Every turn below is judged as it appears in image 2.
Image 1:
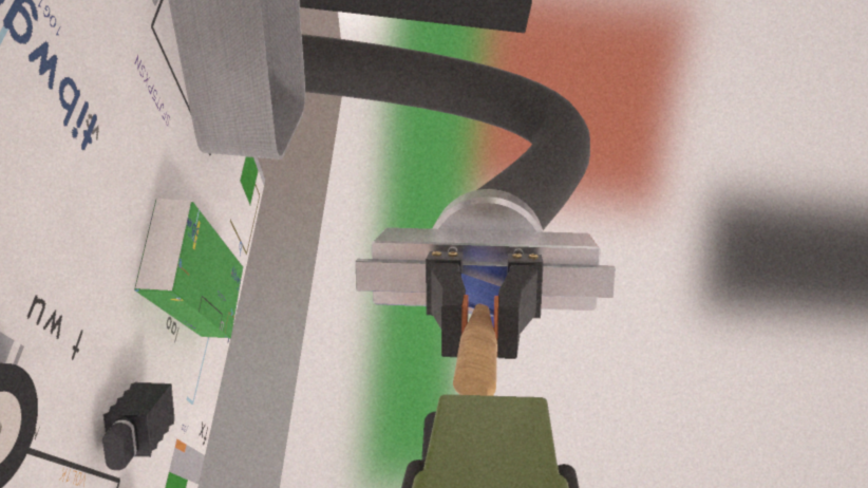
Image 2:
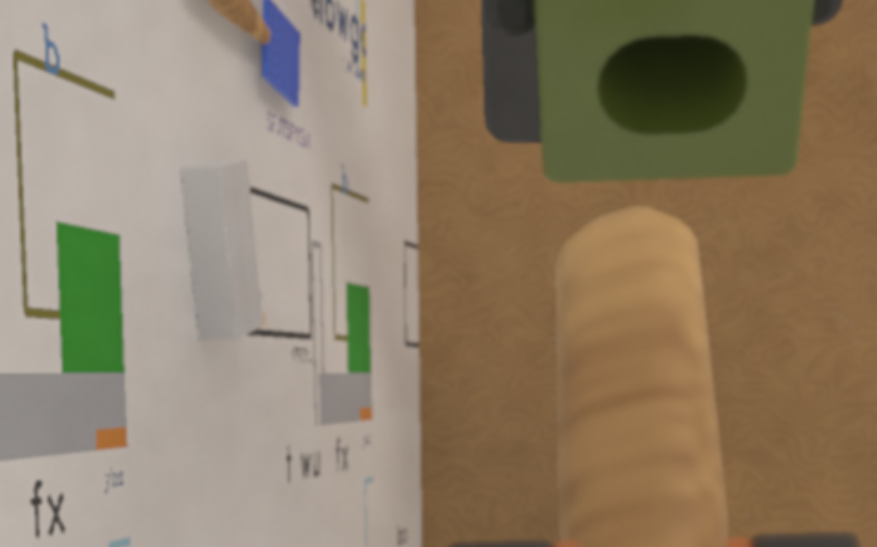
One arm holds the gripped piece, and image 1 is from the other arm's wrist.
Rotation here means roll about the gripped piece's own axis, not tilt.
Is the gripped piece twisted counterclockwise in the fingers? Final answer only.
yes
